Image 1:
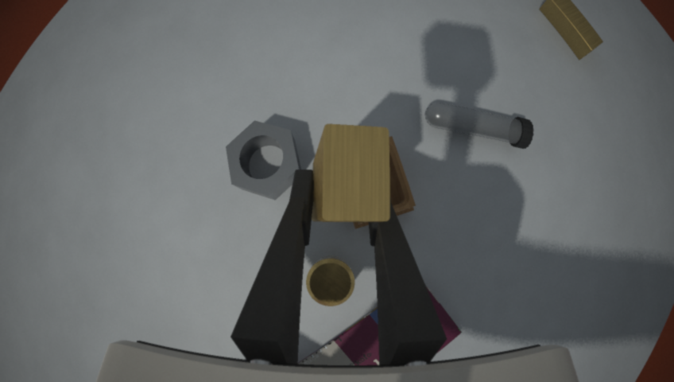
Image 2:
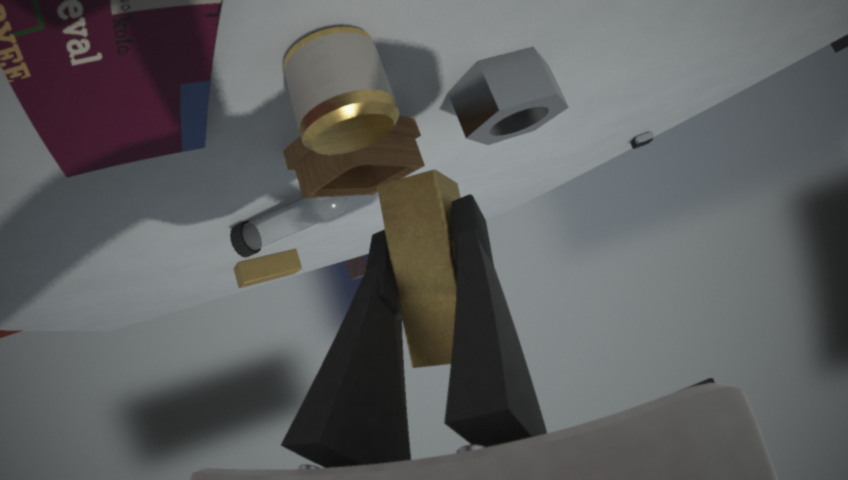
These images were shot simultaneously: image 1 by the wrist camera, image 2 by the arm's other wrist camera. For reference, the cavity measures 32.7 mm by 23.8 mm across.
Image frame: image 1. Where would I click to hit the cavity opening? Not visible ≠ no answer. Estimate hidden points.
(376, 178)
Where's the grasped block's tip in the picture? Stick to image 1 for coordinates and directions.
(333, 191)
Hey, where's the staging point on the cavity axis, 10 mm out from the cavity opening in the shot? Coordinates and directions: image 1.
(379, 174)
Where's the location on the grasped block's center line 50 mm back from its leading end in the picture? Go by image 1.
(351, 176)
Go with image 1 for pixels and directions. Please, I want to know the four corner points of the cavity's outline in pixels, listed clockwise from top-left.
(346, 156), (387, 144), (407, 201), (364, 214)
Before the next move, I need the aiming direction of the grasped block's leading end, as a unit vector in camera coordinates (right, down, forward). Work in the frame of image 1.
[-0.13, 0.10, 0.99]
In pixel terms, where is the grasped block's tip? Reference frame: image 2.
(420, 184)
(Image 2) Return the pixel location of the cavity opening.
(365, 181)
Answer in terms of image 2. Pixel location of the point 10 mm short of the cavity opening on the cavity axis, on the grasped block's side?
(373, 204)
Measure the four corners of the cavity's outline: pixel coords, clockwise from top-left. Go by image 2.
(316, 194), (356, 167), (412, 169), (373, 191)
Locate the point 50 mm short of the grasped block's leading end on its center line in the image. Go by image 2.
(448, 327)
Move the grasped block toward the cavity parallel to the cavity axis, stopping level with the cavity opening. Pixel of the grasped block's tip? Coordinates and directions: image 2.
(409, 153)
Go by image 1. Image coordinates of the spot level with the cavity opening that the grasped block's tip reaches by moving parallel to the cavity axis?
(333, 195)
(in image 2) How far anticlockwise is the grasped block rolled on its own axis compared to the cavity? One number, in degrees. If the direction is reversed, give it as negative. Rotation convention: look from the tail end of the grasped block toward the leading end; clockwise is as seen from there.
-18
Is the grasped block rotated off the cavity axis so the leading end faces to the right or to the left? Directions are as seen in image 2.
Right
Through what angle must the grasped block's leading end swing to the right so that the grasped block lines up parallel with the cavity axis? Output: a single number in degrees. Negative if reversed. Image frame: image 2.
-8
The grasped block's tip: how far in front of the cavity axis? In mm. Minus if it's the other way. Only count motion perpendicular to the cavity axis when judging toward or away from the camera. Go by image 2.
+16.3
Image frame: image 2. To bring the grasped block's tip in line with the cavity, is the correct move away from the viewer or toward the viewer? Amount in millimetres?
Away, 16.3 mm
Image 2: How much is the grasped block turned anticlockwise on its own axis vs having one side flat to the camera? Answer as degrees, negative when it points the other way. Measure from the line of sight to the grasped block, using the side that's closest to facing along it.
+18
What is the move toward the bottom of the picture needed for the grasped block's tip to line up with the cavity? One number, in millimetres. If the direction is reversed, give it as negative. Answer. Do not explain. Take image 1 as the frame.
-8.9
